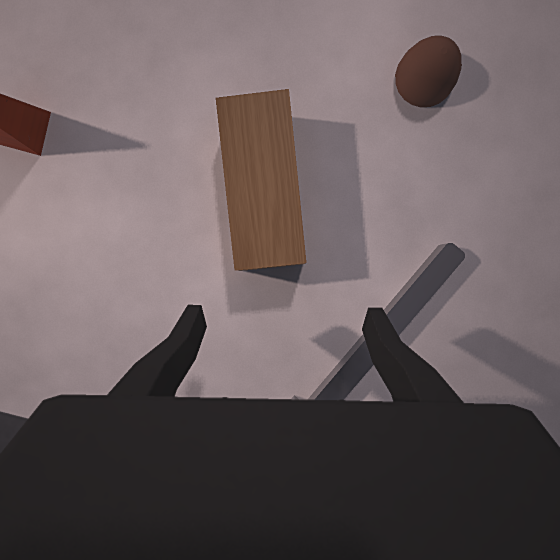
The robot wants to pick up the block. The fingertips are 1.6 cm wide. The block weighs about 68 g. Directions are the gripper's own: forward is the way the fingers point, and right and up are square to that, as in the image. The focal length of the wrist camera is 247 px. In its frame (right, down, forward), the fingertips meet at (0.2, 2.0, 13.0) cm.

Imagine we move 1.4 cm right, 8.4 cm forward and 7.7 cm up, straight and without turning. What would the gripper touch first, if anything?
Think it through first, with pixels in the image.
Path of the gripper's tip: (284, 317) to (309, 128)
Height above the table: 4.4 cm to 1.9 cm
After 6.7 cm, a finger hits the block at (228, 210).
Answer: The block

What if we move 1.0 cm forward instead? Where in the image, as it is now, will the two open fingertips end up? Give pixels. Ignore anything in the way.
(209, 303) and (360, 305)

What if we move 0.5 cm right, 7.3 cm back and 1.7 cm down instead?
(169, 511) and (423, 518)

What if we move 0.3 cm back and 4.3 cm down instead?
(215, 368) and (351, 371)

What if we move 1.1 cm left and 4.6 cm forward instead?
(206, 267) and (330, 268)
